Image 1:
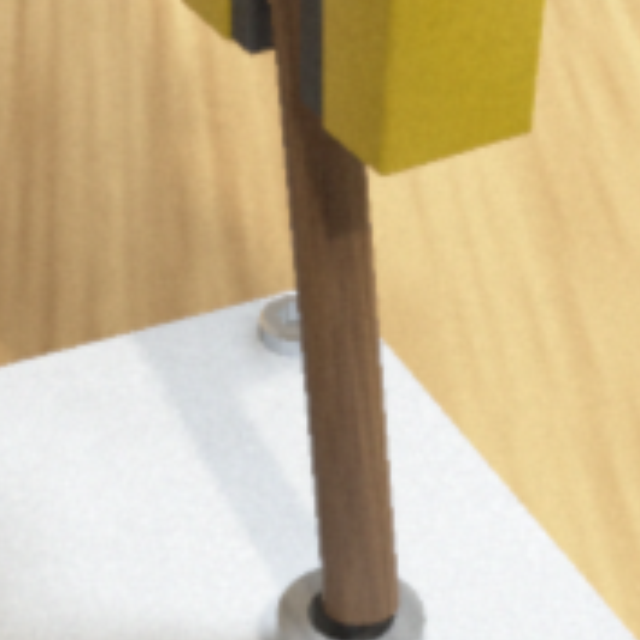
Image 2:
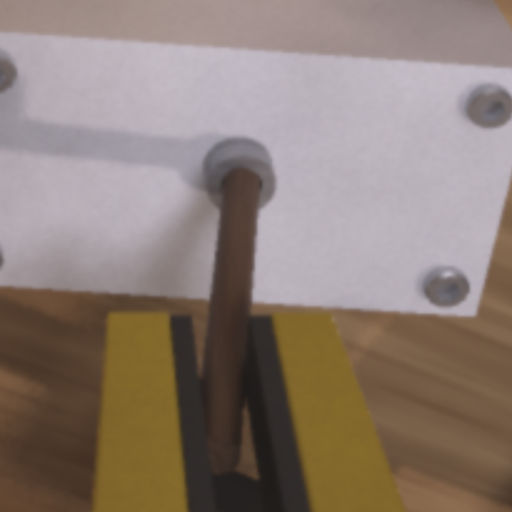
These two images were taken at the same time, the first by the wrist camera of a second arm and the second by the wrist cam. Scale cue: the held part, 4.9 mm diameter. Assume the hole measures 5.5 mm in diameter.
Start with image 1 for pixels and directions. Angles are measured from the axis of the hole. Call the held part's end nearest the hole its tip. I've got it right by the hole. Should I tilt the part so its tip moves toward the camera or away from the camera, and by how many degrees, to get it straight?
Tip away from the camera, 8°

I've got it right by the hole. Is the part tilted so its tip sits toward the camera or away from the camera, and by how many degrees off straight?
Tip toward the camera, 8°

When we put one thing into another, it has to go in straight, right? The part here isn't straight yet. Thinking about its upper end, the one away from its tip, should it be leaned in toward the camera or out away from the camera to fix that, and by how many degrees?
In toward the camera, 8 degrees.

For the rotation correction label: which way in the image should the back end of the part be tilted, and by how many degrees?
Right, 5°

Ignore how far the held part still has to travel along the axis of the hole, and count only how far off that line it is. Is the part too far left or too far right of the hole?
right

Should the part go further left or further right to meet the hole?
left

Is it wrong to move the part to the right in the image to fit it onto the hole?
Yes
